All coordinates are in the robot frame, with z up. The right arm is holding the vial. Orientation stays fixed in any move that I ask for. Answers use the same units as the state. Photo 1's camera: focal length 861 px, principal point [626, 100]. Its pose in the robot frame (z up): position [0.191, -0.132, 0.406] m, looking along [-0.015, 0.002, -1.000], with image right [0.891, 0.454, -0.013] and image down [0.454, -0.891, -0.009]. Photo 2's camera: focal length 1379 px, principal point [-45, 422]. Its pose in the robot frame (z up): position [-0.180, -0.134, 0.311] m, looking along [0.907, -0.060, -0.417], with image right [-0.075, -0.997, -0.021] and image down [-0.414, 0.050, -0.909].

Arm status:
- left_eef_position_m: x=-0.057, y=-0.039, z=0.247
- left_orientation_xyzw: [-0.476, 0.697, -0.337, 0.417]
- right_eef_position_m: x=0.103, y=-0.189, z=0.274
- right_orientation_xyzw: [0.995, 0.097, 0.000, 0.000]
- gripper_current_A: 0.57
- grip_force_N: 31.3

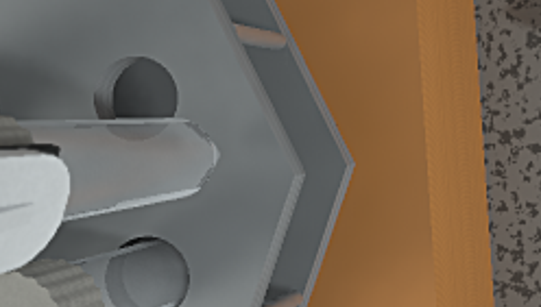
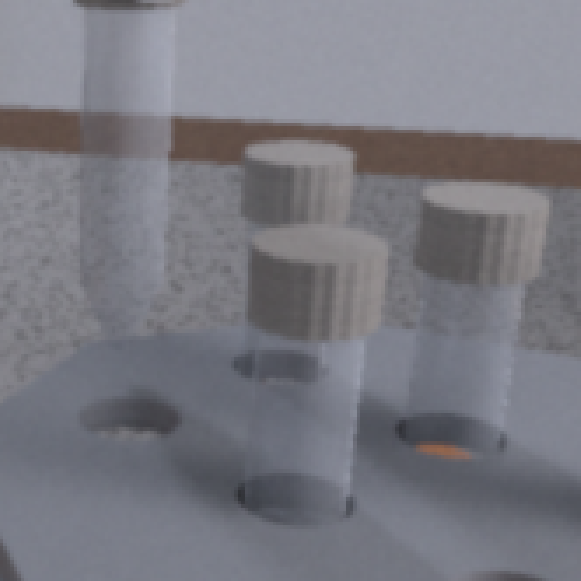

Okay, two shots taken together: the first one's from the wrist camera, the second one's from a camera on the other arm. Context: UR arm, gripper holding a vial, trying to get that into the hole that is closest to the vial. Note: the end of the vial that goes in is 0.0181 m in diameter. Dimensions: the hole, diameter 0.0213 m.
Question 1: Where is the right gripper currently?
x=0.103, y=-0.189, z=0.274
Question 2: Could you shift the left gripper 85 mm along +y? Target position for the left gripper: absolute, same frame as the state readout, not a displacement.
x=-0.057, y=0.046, z=0.247
